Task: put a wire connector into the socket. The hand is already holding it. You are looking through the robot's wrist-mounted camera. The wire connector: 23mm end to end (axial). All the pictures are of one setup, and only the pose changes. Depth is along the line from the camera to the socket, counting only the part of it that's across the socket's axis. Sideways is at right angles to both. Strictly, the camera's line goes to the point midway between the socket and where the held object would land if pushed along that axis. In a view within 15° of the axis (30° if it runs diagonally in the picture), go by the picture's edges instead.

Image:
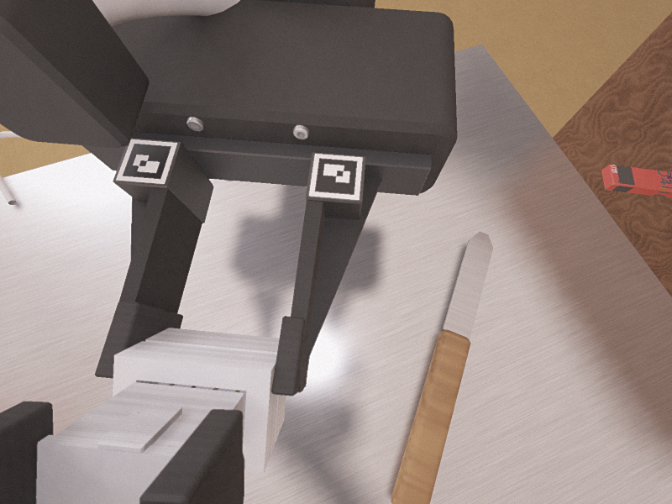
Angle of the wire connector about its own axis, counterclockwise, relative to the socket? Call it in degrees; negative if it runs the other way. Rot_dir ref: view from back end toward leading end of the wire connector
0
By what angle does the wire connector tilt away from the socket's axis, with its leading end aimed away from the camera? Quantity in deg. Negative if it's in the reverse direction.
0
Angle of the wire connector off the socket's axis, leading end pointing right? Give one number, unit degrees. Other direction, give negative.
0
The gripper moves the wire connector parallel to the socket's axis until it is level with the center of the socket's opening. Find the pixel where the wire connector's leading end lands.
[189, 414]
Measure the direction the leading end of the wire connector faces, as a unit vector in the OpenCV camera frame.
[0.03, -0.06, 1.00]

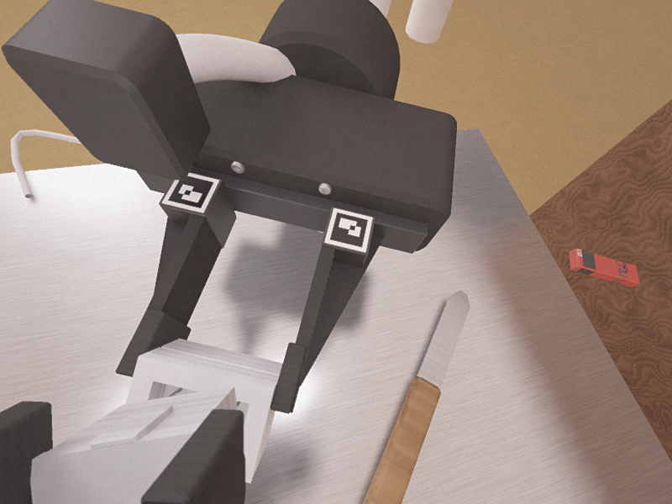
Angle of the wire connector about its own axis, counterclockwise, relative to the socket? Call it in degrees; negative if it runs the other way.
+22
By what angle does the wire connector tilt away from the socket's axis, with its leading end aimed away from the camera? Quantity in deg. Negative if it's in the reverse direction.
0
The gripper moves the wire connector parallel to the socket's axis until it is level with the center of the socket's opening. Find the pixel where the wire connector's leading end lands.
[201, 406]
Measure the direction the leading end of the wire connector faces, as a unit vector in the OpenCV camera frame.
[-0.02, 0.05, 1.00]
